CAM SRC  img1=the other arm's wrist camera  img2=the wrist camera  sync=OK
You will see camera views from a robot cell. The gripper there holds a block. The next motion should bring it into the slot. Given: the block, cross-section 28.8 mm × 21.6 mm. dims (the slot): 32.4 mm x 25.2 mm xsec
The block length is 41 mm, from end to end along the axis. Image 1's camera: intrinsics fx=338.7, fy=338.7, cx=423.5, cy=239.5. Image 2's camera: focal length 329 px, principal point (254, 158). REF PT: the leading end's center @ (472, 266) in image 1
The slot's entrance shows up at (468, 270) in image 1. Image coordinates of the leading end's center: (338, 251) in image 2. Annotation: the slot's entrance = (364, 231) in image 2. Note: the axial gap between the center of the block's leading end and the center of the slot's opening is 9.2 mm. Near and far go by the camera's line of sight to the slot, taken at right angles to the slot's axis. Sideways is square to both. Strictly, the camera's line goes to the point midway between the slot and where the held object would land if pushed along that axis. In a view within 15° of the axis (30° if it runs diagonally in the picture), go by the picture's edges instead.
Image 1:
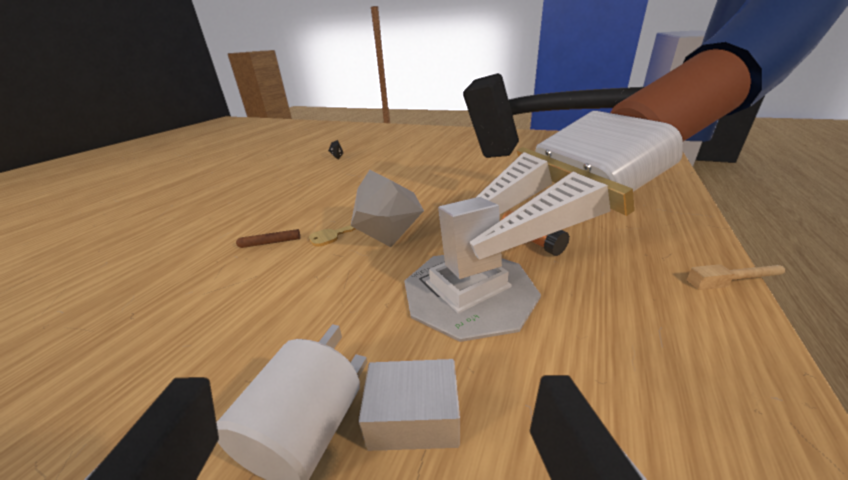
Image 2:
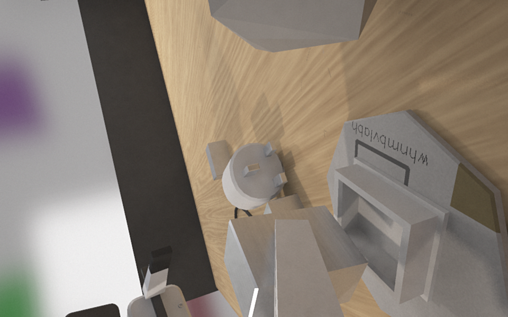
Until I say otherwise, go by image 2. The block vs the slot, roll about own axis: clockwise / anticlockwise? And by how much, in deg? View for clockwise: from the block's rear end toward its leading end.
clockwise, 11°
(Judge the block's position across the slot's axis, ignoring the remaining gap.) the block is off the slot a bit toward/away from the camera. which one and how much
away, 7.8 mm
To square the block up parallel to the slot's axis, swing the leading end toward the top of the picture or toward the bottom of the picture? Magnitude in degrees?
up, 6°
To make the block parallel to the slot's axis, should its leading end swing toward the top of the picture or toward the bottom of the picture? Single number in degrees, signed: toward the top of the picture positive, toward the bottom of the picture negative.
6
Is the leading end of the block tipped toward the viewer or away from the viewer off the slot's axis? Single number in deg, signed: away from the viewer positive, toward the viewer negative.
7
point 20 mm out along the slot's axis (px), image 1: (468, 245)
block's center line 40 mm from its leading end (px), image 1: (467, 206)
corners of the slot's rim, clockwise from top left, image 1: (437, 269), (475, 253), (499, 270), (460, 289)
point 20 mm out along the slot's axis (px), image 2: (317, 247)
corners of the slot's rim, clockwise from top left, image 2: (340, 182), (399, 228), (391, 287), (338, 233)
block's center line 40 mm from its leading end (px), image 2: (238, 272)
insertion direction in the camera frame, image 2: [0.93, -0.22, 0.28]
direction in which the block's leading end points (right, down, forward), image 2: [0.93, -0.08, 0.35]
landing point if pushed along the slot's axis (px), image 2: (358, 243)
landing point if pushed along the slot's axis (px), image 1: (472, 277)
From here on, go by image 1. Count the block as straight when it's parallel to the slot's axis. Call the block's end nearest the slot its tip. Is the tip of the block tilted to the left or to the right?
The tip is tilted to the right.
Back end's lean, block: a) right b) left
b
